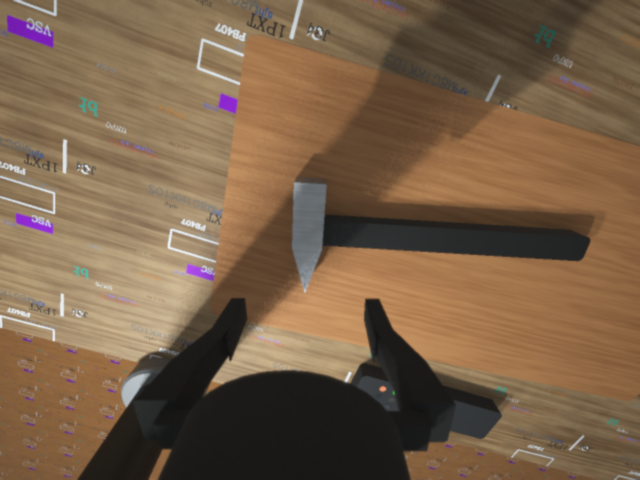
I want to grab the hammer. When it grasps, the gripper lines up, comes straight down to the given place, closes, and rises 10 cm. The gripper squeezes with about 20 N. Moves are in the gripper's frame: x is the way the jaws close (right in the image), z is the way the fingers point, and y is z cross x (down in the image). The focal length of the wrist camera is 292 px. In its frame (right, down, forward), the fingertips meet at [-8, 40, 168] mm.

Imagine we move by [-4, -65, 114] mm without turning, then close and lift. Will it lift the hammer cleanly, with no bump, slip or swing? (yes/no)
no

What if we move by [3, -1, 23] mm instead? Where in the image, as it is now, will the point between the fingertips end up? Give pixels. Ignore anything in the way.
[311, 286]

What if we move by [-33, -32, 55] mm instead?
[262, 225]

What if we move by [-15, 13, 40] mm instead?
[287, 290]

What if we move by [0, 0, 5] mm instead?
[305, 303]

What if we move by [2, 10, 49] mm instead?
[311, 281]

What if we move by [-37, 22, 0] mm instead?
[245, 339]

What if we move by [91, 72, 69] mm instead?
[413, 332]

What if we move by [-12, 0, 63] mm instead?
[294, 261]
